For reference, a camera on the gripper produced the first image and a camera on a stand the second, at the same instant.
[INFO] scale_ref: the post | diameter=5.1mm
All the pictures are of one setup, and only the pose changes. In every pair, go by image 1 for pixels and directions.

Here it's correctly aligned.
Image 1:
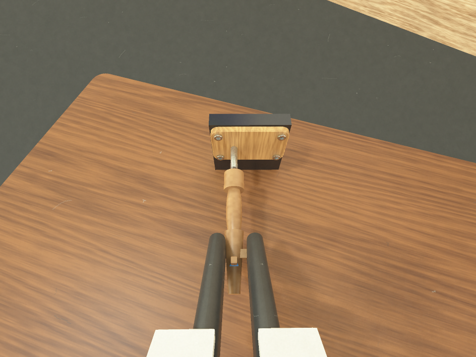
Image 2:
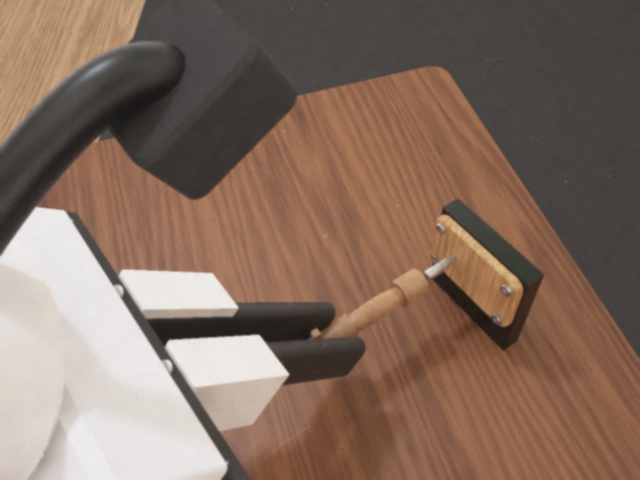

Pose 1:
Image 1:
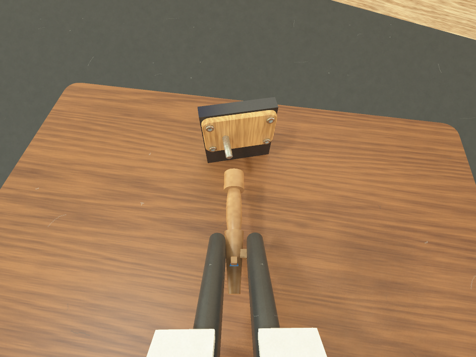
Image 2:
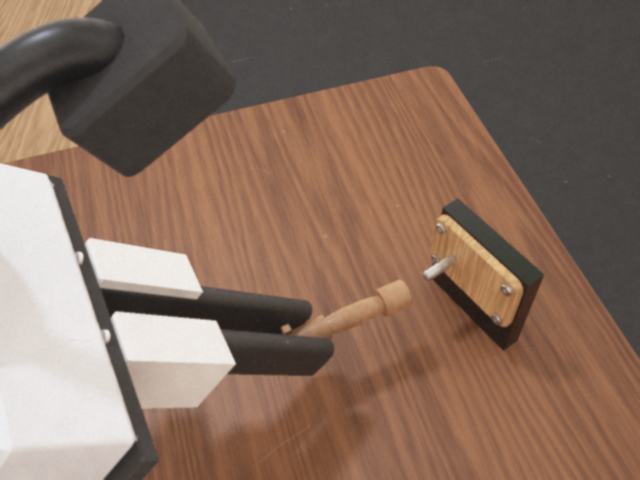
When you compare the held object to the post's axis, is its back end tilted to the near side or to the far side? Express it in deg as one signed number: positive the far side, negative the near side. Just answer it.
-1
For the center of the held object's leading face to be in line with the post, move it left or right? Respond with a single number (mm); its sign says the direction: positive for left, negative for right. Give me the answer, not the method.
1
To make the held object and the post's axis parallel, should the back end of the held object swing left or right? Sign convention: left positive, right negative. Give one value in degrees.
-10
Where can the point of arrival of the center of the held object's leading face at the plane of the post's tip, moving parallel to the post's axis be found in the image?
(230, 157)

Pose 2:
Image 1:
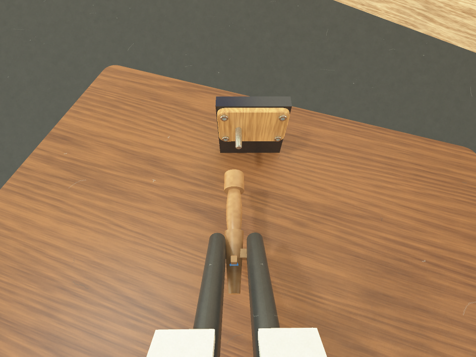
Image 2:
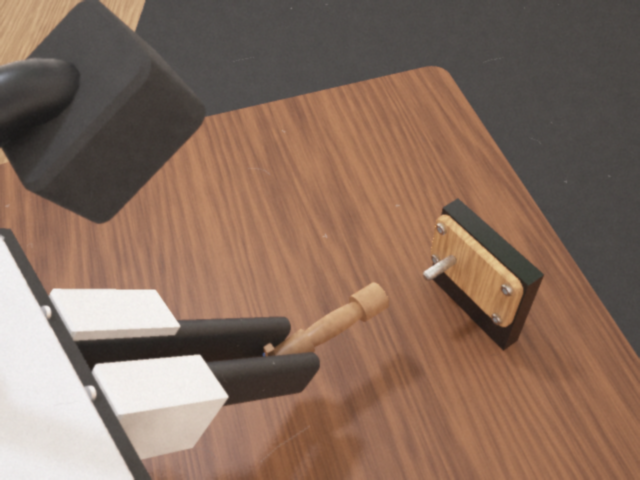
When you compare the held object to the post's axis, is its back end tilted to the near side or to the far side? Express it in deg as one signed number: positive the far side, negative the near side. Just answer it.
-1
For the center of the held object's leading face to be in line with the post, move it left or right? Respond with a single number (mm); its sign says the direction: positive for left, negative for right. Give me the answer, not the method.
-3
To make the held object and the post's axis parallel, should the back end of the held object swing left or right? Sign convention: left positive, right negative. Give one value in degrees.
0
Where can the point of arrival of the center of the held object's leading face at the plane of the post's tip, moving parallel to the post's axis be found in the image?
(234, 145)

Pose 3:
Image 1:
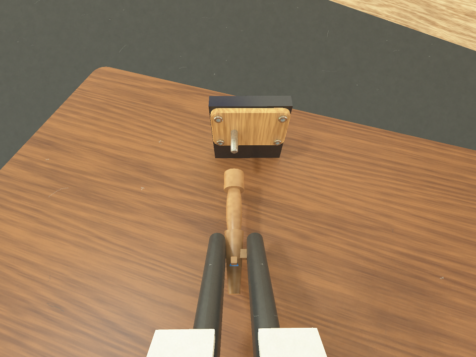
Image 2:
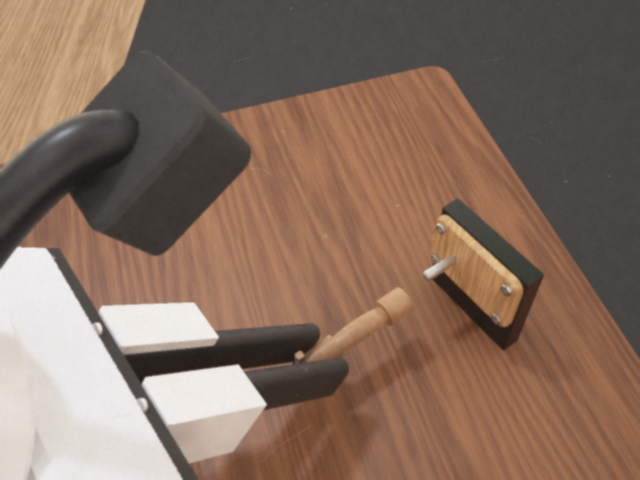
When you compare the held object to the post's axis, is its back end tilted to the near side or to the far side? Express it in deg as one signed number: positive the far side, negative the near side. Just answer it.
2
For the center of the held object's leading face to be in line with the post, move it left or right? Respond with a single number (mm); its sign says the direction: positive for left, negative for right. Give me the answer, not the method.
0
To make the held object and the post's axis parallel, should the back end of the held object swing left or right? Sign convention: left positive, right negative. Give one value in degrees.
0
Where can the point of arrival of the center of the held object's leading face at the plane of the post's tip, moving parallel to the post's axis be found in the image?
(233, 159)

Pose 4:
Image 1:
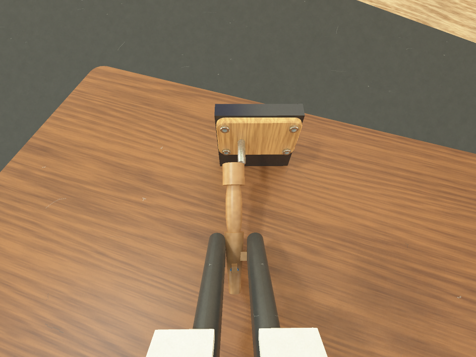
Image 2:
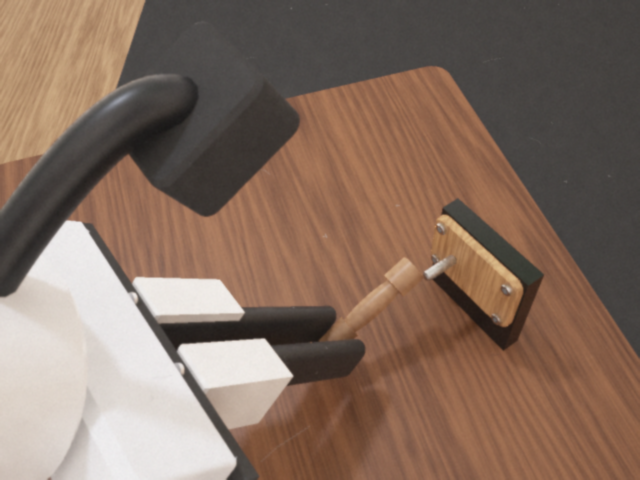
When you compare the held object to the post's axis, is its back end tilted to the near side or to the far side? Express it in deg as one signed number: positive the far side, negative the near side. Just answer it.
22
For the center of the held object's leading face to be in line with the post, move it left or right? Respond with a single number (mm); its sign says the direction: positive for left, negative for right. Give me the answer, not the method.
-5
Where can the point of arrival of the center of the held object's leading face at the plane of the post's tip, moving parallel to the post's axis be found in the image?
(233, 160)

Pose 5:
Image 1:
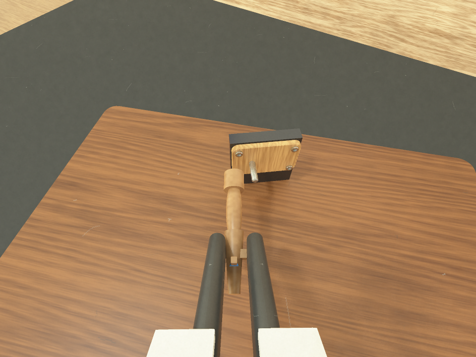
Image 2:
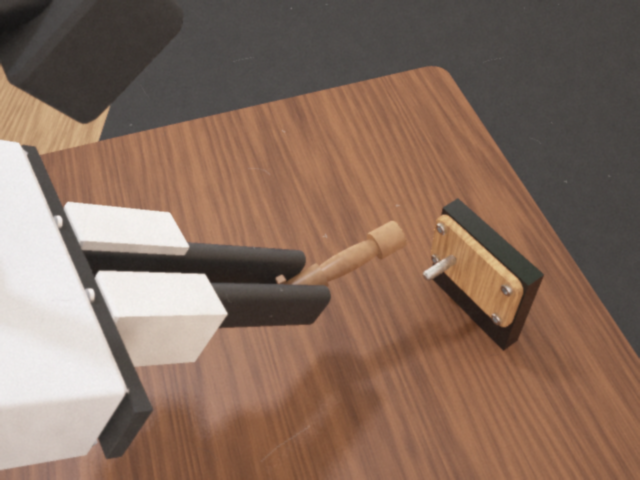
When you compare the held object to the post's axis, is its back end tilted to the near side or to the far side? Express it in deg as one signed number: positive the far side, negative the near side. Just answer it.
4
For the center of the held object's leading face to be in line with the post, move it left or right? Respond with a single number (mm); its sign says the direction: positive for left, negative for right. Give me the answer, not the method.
-15
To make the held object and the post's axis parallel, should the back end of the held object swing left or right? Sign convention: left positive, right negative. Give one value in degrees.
-6
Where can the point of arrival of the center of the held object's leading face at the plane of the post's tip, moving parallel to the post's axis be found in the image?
(233, 168)
